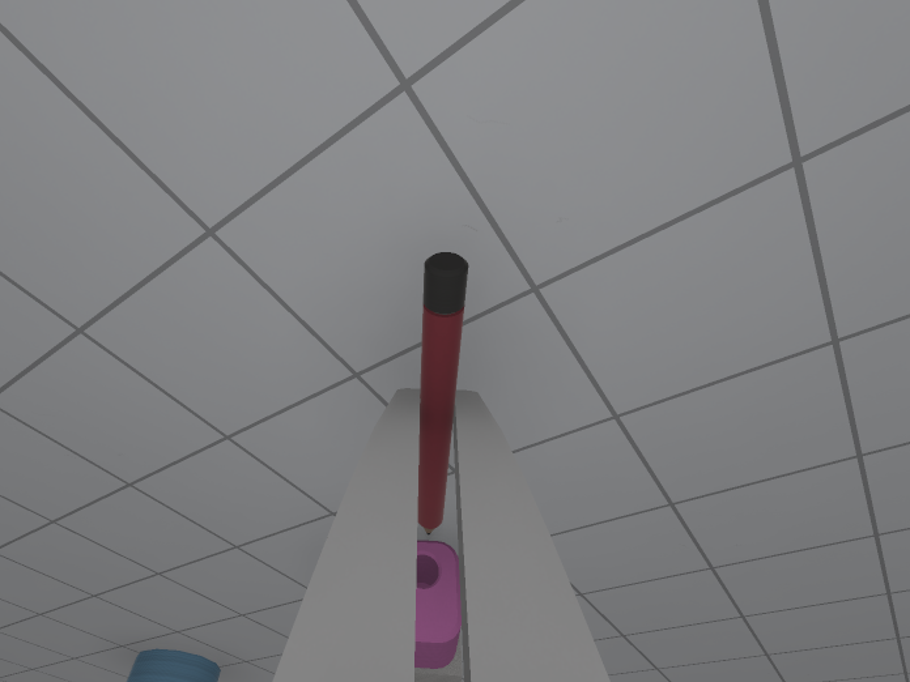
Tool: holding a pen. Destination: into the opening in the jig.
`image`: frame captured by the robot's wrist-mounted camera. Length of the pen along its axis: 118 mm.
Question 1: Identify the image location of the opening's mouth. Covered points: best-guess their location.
(423, 569)
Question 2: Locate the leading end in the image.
(428, 533)
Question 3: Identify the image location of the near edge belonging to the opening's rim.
(421, 585)
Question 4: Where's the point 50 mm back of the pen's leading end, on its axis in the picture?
(433, 452)
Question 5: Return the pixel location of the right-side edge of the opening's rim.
(439, 571)
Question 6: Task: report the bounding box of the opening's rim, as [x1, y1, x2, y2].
[407, 553, 438, 585]
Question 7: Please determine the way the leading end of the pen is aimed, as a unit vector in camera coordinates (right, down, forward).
[0.01, 0.78, 0.63]
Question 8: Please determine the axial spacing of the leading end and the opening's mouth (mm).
29.4 mm
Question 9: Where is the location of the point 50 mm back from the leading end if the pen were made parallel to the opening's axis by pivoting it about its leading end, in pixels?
(434, 451)
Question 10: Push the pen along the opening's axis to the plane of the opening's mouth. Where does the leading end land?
(426, 569)
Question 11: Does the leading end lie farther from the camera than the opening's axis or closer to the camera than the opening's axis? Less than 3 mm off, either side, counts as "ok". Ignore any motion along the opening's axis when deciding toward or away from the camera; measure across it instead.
ok
